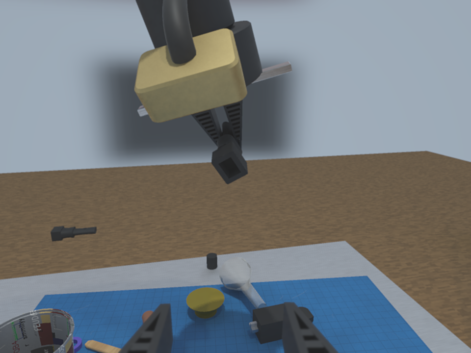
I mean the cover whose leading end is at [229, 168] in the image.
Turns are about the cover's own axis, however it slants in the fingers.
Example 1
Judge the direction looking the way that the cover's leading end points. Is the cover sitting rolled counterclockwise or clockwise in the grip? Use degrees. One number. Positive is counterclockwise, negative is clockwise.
-14.7
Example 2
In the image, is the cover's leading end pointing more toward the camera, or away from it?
toward
